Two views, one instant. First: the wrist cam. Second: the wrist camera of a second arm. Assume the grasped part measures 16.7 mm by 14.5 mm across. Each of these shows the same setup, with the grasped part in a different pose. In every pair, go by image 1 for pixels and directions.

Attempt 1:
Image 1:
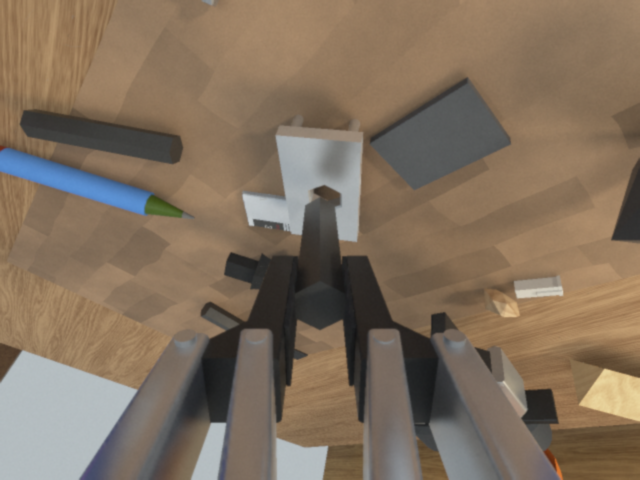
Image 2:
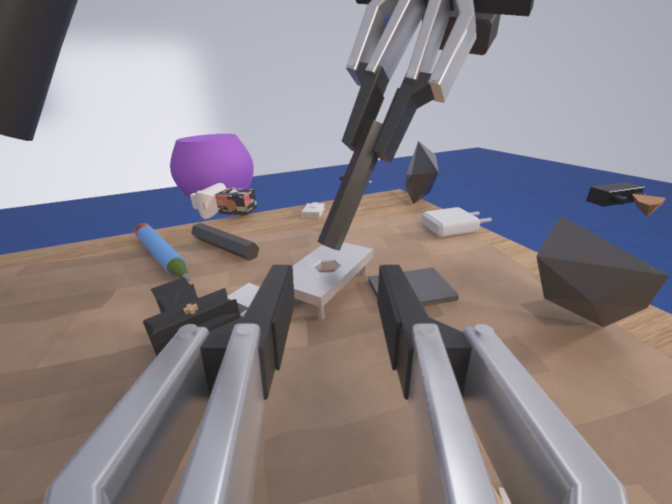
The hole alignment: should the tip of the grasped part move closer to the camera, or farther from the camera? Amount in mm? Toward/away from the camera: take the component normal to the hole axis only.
3.6 mm farther

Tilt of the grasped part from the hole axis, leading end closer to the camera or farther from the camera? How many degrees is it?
32 degrees farther

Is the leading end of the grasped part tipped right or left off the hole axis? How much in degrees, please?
5 degrees left

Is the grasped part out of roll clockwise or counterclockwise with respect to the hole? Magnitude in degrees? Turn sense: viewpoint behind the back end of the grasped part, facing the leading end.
0 degrees

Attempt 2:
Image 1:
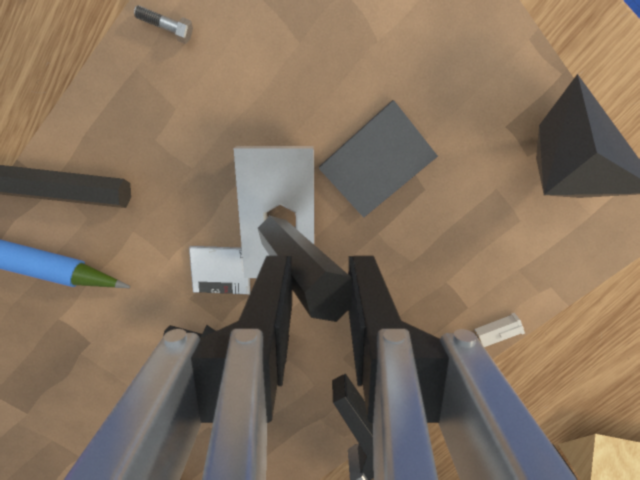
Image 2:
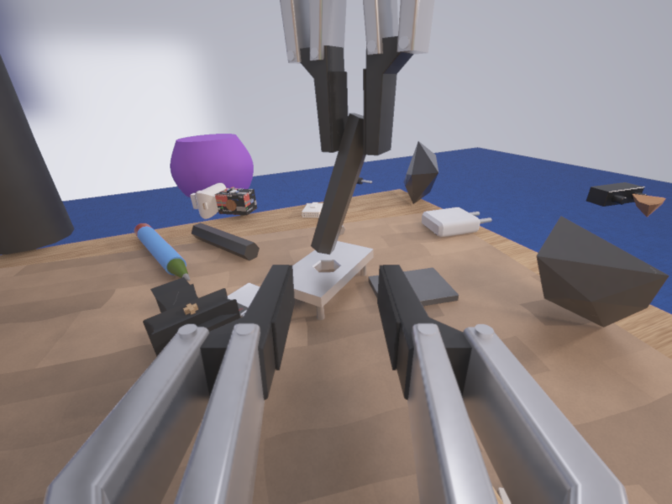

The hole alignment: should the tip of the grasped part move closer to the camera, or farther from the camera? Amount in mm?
1.0 mm closer

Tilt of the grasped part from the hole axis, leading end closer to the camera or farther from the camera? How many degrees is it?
13 degrees farther

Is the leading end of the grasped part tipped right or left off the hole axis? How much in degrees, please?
15 degrees left

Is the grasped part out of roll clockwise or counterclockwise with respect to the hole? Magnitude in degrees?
11 degrees counterclockwise

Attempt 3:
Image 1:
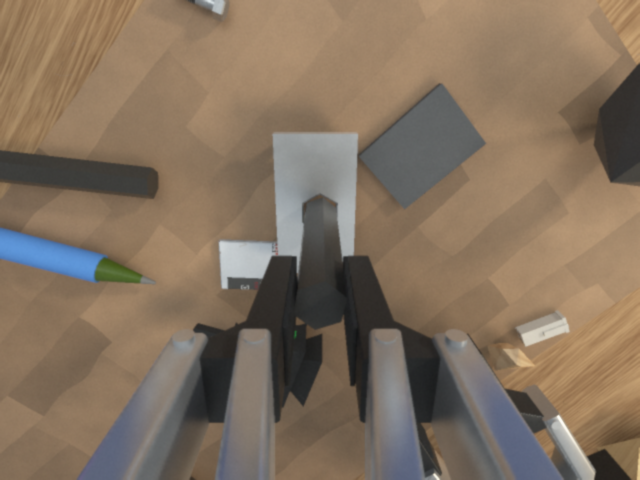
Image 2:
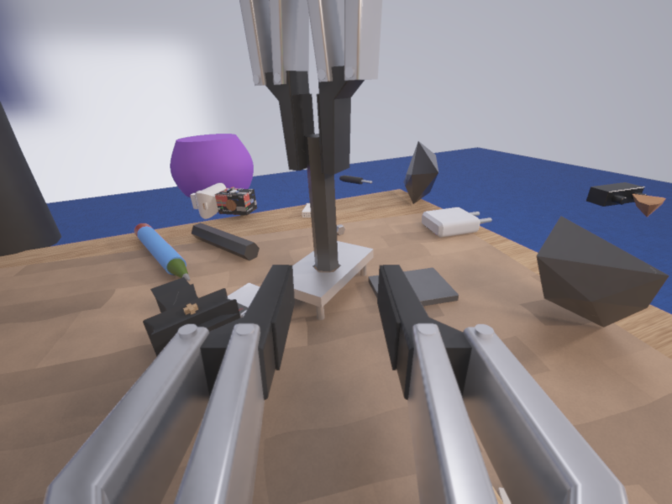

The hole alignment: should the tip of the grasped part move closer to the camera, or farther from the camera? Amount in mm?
0.1 mm closer

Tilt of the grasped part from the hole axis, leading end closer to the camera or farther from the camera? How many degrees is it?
0 degrees

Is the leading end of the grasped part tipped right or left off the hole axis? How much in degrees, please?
0 degrees

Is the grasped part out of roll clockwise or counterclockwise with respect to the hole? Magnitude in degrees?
10 degrees clockwise
